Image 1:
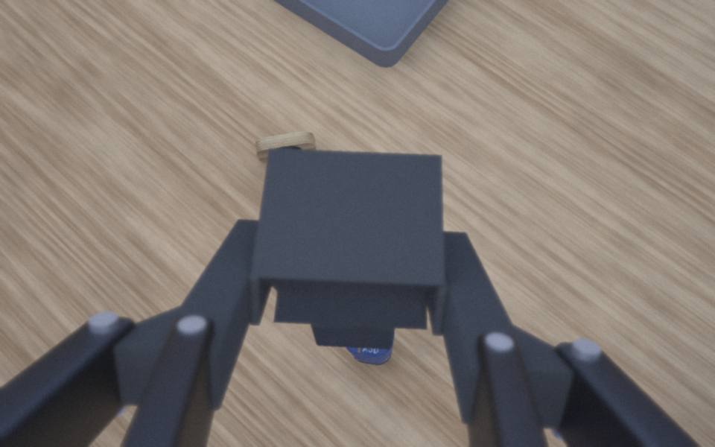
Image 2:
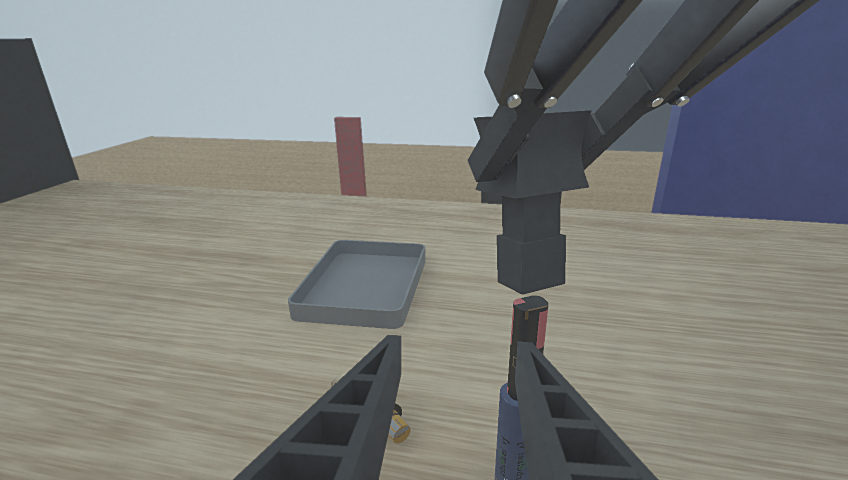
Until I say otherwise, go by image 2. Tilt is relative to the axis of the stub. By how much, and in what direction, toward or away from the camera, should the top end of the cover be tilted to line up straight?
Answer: 9° toward the camera

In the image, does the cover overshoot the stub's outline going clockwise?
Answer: No.

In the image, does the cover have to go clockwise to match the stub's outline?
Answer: Yes.

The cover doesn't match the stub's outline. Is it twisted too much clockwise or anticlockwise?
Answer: anticlockwise

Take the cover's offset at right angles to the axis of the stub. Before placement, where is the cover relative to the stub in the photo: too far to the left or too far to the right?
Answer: It's too far to the left.

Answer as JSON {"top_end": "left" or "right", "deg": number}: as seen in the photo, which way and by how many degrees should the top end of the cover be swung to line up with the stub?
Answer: {"top_end": "right", "deg": 5}

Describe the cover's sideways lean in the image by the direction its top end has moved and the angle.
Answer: Left, 5°

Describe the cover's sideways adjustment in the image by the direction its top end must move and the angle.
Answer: Right, 5°

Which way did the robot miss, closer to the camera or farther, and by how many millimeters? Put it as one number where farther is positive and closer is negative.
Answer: -2.9 mm

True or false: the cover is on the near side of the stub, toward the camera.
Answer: True
